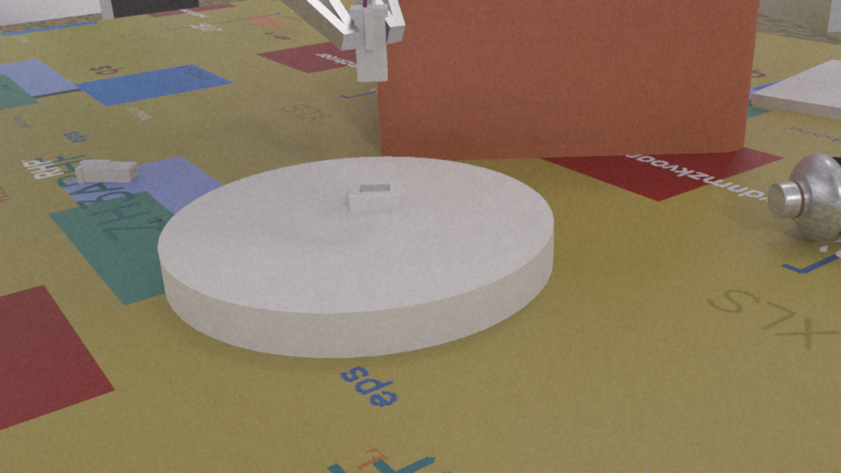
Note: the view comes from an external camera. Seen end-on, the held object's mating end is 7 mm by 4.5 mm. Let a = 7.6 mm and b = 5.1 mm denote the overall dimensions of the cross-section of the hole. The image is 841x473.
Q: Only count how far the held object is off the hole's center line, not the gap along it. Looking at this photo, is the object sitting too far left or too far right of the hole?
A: It's sitting too far right.
